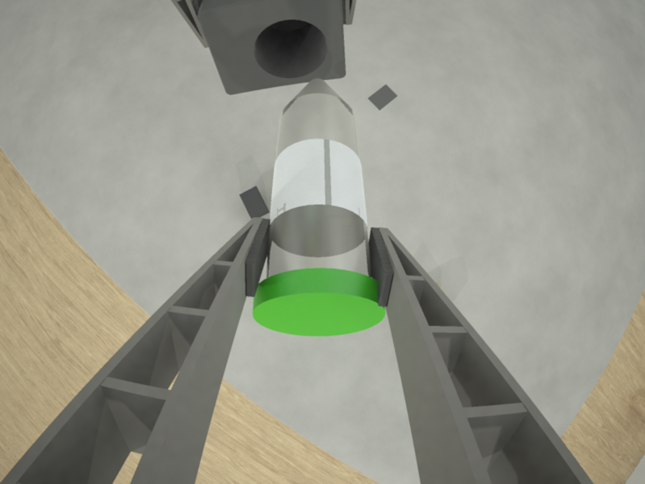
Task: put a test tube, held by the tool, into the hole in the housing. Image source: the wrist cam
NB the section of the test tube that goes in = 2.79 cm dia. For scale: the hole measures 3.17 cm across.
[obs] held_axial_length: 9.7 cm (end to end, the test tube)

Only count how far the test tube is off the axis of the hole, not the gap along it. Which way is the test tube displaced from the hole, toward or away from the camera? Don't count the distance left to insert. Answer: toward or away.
away

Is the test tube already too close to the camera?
No

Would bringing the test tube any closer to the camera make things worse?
No

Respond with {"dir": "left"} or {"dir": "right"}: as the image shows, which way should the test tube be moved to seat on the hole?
{"dir": "left"}

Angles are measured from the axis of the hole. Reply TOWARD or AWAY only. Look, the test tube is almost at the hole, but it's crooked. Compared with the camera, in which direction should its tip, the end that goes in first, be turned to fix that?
TOWARD

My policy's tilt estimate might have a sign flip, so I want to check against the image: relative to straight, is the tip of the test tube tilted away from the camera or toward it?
The tip is tilted away from the camera.

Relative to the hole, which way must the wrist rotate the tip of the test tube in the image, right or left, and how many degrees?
Left, 5 degrees

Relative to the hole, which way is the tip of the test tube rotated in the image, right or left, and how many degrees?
Right, 5 degrees
